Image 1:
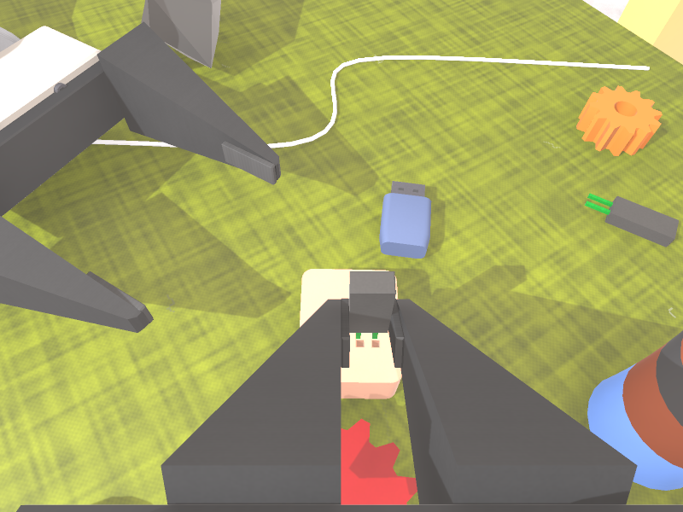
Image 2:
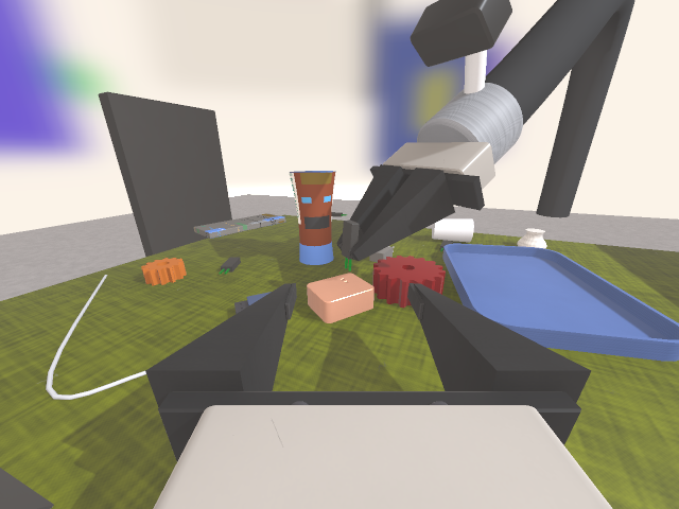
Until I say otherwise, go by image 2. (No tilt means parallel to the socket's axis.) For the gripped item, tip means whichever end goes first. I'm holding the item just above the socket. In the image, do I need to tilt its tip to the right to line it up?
Yes
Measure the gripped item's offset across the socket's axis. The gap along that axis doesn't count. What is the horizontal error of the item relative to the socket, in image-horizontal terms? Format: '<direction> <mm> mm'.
right 2.4 mm
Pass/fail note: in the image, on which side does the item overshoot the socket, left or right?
Right
